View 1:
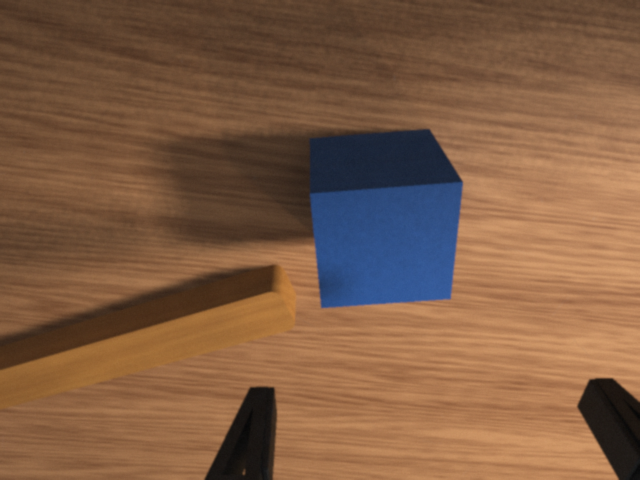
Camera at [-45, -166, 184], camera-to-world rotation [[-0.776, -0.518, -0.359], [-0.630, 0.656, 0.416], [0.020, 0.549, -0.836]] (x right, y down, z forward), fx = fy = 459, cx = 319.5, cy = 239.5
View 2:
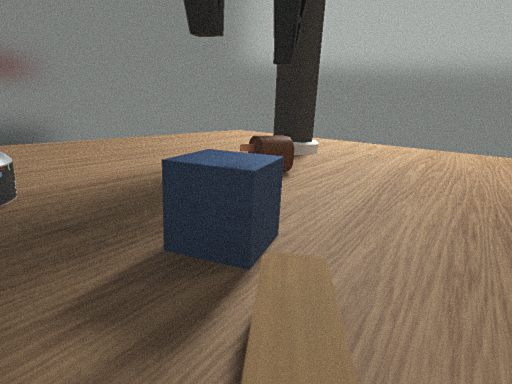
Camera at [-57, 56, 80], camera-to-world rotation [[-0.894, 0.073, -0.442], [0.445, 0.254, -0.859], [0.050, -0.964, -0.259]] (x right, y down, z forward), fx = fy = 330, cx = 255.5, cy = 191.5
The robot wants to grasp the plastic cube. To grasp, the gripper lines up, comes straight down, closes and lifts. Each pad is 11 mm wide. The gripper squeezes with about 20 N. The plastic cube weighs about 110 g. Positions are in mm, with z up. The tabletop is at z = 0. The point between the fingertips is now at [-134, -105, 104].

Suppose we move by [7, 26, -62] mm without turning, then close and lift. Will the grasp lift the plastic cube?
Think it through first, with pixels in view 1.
Open fingertips: [232, 295] and [438, 291]
Their height above the table: 42 mm
Way in: a finger hits the plastic cube at [447, 298].
Answer: No.

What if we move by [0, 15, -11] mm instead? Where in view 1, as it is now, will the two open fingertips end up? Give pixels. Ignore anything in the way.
[249, 395] and [522, 388]

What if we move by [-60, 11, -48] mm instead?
[384, 372] and [583, 367]

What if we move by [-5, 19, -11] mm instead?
[255, 406] and [520, 400]

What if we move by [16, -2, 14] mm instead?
[222, 419] and [582, 410]

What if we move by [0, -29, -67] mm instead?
[334, 205] and [559, 200]

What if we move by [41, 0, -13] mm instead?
[150, 296] and [468, 289]

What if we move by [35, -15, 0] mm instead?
[192, 308] and [552, 299]
